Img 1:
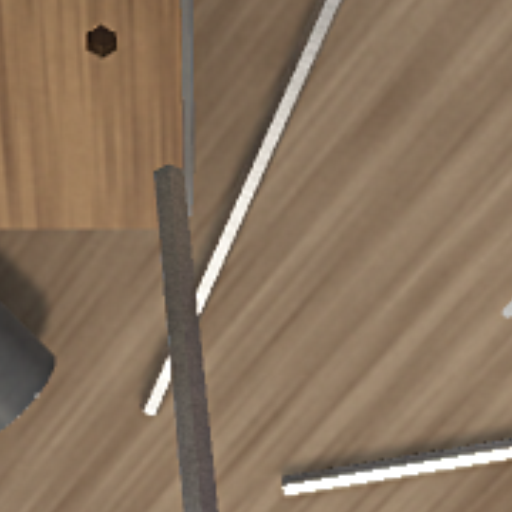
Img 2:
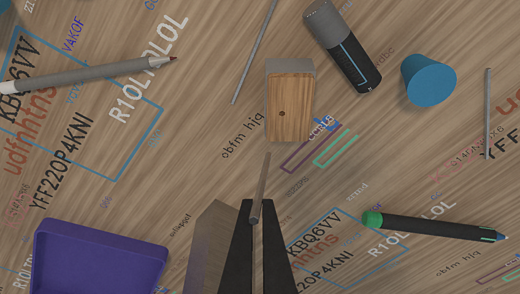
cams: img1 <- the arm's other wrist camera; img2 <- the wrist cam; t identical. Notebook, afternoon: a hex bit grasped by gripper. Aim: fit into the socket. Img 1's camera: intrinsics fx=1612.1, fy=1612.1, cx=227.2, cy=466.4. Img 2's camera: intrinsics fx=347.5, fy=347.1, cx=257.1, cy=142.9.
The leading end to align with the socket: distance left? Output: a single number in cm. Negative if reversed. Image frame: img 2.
-1.0
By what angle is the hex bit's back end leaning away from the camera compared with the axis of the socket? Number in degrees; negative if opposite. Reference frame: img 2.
-23
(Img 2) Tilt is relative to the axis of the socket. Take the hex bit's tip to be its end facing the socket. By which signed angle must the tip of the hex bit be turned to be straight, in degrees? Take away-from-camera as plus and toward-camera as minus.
-23°
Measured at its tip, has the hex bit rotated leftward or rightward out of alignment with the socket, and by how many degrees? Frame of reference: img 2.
Rightward, 3°
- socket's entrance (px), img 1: (101, 42)
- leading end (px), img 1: (168, 174)
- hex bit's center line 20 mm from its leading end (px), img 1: (183, 325)
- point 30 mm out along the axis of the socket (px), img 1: (83, 130)
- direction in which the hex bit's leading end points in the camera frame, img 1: [-0.09, -0.82, 0.56]
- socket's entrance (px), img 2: (281, 113)
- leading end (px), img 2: (268, 154)
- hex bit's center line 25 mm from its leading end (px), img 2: (265, 168)
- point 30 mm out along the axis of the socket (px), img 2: (284, 140)
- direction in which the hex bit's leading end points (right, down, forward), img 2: [0.09, -0.23, 0.97]
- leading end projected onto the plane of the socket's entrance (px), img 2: (266, 114)
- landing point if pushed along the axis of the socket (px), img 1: (179, 40)
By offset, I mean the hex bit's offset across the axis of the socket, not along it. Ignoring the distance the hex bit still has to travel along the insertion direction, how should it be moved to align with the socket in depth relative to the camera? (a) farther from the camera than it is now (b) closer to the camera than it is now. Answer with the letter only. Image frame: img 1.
a
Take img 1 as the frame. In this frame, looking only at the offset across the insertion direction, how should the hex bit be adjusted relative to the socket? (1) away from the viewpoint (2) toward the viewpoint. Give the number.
1
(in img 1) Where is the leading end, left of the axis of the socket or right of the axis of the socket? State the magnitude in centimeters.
1.0 cm right
